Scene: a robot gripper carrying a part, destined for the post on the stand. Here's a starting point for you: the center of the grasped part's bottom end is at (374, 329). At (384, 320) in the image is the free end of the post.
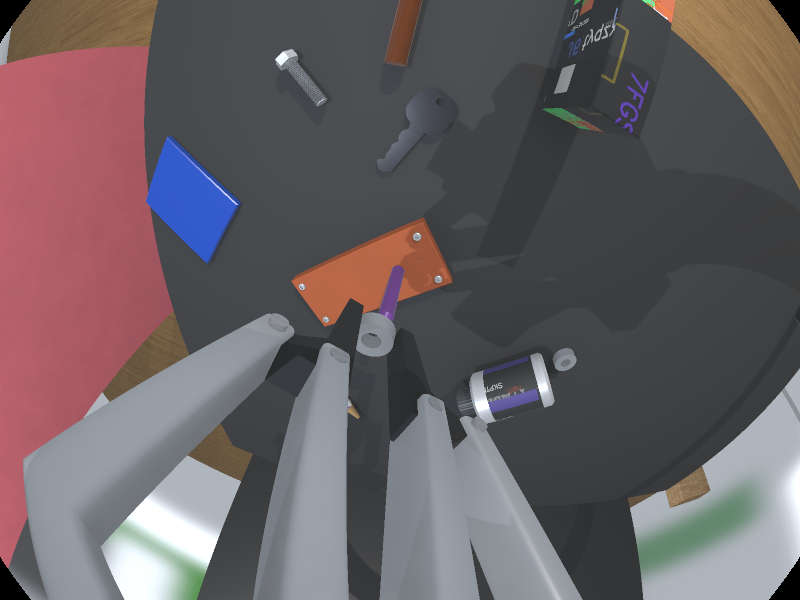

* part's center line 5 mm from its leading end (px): (372, 337)
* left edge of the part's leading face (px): (354, 323)
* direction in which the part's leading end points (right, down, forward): [0.13, -0.57, 0.82]
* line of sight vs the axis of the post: 39.9 deg
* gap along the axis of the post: 7 mm
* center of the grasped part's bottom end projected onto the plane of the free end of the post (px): (378, 317)
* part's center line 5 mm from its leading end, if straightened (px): (372, 337)
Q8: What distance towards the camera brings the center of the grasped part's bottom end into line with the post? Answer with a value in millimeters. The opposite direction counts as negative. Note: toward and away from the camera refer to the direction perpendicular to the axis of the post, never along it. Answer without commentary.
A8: -1
